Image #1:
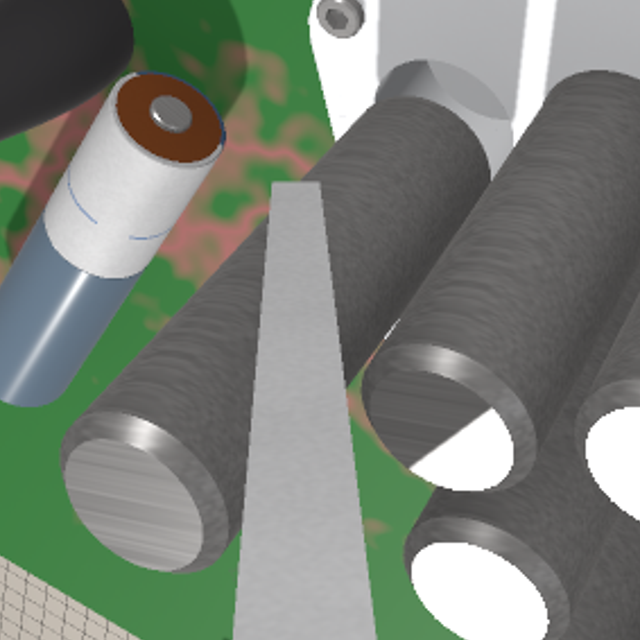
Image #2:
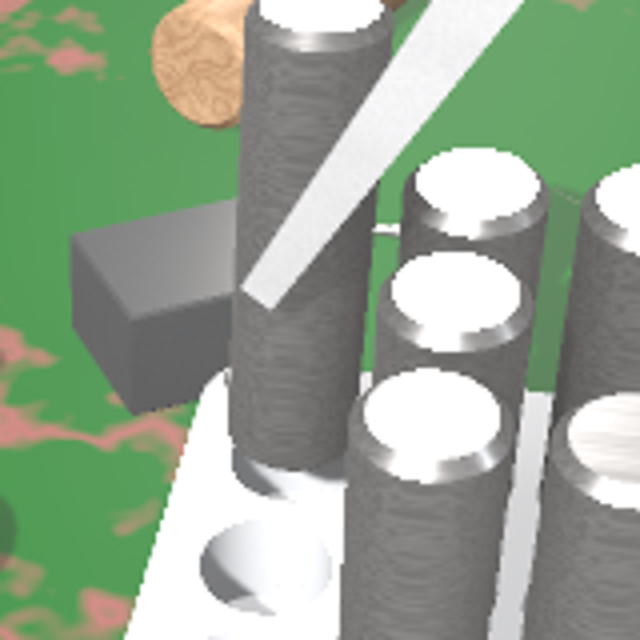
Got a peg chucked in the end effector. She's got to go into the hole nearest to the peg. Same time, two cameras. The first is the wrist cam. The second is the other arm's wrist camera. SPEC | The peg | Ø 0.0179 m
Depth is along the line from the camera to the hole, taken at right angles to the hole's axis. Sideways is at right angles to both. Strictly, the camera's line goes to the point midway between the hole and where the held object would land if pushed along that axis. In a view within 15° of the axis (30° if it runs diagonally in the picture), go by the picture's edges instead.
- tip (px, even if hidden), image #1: (425,156)
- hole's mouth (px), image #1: (442,124)
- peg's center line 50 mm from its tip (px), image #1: (219,401)
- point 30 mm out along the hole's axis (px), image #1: (332,273)
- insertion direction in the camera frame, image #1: [0.46, -0.52, 0.72]
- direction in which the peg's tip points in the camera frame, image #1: [0.46, -0.44, 0.77]
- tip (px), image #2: (290,439)
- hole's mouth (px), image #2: (293,458)
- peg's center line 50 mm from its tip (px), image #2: (312,123)
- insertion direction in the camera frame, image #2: [0.07, 0.71, 0.70]
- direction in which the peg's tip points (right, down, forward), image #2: [0.03, 0.76, 0.64]
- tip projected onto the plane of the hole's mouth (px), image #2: (289,464)
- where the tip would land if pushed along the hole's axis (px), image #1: (441,134)

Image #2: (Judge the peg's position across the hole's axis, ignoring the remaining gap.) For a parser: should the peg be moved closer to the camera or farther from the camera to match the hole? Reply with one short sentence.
It should be moved farther from the camera.

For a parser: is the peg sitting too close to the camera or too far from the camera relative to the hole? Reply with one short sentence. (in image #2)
It is too close to the camera.

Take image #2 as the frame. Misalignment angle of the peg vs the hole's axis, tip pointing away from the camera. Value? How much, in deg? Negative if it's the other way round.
-5

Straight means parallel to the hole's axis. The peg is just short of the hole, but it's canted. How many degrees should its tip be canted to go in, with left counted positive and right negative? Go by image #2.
-2°
